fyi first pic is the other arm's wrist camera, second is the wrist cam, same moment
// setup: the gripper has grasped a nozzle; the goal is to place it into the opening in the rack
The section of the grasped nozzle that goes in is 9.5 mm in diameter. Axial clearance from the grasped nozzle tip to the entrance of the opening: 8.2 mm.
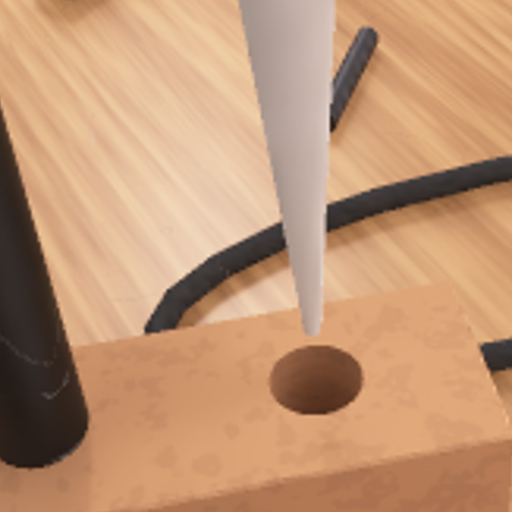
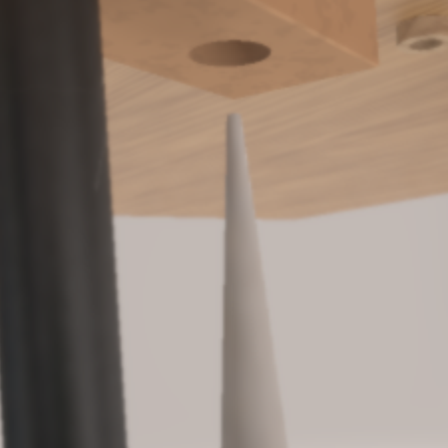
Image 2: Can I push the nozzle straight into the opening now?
Yes. It's lined up and straight, so slide it straight in.
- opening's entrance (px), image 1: [316, 379]
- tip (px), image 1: [312, 330]
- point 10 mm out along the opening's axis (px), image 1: [311, 318]
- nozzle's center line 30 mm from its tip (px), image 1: [294, 104]
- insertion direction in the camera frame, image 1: [0.04, 0.70, 0.71]
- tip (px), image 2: [233, 115]
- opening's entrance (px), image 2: [229, 54]
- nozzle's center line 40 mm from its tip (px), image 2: [252, 414]
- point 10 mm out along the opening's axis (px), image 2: [234, 129]
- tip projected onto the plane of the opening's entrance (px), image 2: [229, 54]
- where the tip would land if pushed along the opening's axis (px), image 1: [316, 379]
